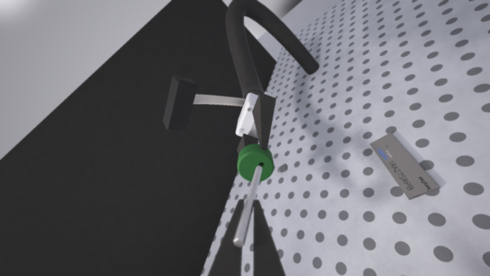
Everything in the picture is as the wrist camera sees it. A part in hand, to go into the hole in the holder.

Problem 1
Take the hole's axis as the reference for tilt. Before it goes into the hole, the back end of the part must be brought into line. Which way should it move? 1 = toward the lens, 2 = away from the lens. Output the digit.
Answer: 2

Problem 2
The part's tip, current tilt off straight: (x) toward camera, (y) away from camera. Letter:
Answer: y

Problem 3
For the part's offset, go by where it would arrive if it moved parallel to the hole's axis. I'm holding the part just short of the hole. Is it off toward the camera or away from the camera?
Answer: It's off toward the camera.

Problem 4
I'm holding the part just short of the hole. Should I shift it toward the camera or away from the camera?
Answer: I should shift it away from the camera.

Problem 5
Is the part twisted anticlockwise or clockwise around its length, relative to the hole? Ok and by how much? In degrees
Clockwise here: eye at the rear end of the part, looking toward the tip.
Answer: Hard to tell from this view: probably between 41° clockwise and 11° anticlockwise. I'd look again from closer, or from another side.

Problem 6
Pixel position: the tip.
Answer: (259, 168)

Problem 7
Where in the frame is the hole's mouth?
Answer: (261, 164)

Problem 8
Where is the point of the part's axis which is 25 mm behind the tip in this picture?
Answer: (254, 184)

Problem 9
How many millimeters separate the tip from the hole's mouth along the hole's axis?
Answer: 29.1 mm

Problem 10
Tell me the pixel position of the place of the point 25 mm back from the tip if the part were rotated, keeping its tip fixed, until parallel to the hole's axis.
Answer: (260, 189)

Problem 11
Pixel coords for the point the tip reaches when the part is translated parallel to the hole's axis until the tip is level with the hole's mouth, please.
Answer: (258, 150)

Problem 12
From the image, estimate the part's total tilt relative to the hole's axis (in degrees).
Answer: 12
